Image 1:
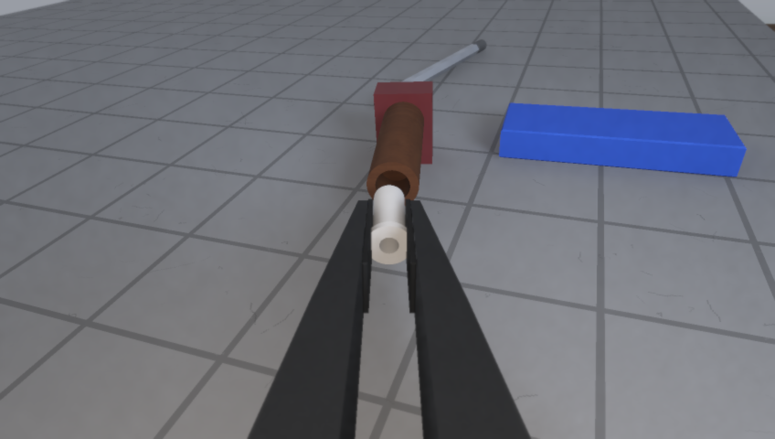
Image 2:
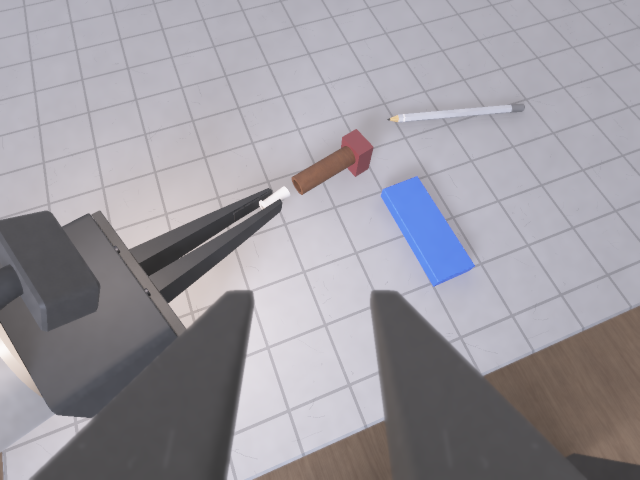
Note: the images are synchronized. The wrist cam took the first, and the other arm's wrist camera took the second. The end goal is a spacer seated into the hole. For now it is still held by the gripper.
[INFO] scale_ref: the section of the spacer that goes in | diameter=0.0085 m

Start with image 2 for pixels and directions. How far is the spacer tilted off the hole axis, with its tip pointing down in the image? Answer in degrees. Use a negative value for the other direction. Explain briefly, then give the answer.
Tip at [286, 191]
20 mm back along its center line: [265, 206]
If it were straight, that would be at [264, 204]
The difference has a component of 2.1 px down in the image
At about 1.37 px/mm, that's 2.1 / 1.37 = 1.5 mm
Its back end leans asin(1.5 / 20) = 4° that way, so its tip points up in the image
So: -4

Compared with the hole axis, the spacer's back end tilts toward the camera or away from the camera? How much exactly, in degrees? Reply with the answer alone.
Toward, 2°

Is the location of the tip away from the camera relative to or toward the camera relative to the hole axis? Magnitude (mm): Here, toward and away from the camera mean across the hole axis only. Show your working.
Image 2: tip at [286, 191], hole at [297, 185]
Image 1: tip at [389, 198], hole at [392, 185]
Let g be the gap along the axis, d the offset away from image 2's camera, and s the offset downward in image 2
s ≈ -0.7 mm
In image 2 it looks 8.7 mm out along the axis: 0.96 g + 0.28 d = 8.7
In image 1 it looks 3.7 mm out along the axis: 0.49 g + 0.83 d + 0.27 s = 3.7
Solving: g = 9.3 mm, d = -0.8 mm
So: Toward, 0.8 mm

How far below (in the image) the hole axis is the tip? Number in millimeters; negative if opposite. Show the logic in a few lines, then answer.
Tip at [286, 191], hole at [297, 185]
Gap along the axis ≈ 9.3 mm
Pushed straight in, it lands at [296, 184]
Its miss has a component of 1.0 px up in the image
Scale that way ≈ 1.33 px/mm
Offset = 1.0 / 1.33 = 0.8 mm
So: -0.8
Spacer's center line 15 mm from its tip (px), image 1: [389, 228]
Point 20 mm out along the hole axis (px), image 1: [386, 222]
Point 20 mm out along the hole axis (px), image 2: [275, 199]
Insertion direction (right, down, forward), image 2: [0.81, -0.53, 0.24]
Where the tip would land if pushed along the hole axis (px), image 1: [391, 182]

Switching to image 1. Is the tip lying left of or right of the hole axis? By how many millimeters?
Left, 0.4 mm
